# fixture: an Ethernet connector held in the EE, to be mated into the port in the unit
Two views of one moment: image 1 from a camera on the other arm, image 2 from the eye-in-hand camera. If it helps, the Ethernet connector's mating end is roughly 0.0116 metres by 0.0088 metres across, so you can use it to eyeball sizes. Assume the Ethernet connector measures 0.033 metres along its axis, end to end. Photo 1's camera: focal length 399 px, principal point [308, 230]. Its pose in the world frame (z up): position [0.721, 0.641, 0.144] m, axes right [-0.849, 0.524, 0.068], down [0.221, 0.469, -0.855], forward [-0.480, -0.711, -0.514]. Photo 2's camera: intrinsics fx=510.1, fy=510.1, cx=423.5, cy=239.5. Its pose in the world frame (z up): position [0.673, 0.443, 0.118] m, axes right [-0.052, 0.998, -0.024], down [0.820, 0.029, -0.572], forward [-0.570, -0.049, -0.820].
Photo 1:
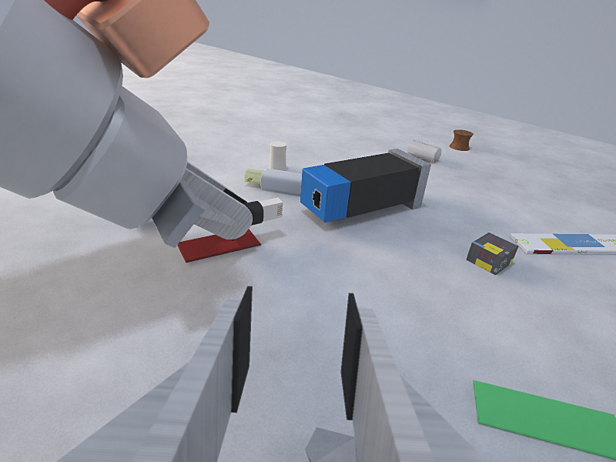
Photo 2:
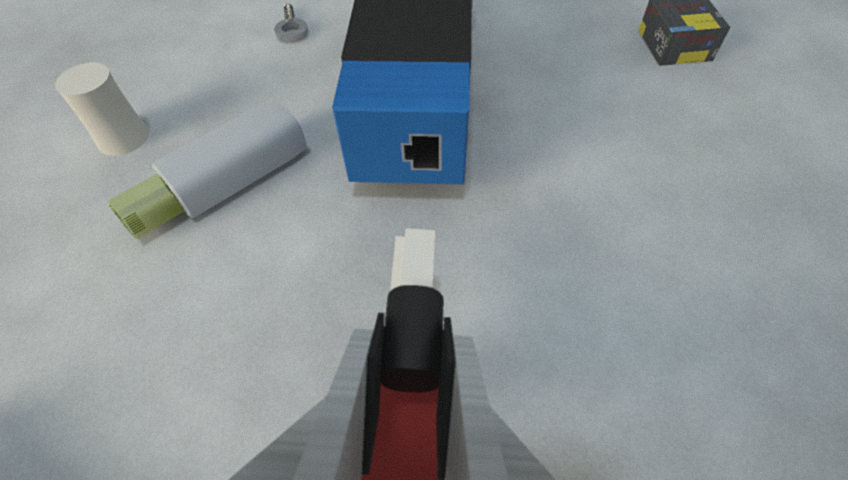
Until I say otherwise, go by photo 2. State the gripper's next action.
Roll the Ethernet connector 4.0° counterclockwise, as seen from its tail end. Then guide it straight in.
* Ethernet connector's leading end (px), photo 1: [280, 207]
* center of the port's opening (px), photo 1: [317, 199]
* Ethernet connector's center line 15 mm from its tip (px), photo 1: [259, 211]
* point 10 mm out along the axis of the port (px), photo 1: [305, 202]
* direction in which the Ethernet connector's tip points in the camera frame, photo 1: [0.85, -0.22, 0.48]
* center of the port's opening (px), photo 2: [425, 152]
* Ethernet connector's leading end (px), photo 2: [419, 243]
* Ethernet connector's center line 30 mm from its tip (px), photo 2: [410, 367]
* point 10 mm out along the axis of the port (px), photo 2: [423, 181]
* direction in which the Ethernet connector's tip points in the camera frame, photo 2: [0.05, -0.82, 0.57]
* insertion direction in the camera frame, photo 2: [0.05, -0.82, 0.57]
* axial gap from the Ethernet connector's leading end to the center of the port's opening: 29.3 mm
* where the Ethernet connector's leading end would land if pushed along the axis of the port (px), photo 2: [425, 152]
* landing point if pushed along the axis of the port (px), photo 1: [317, 199]
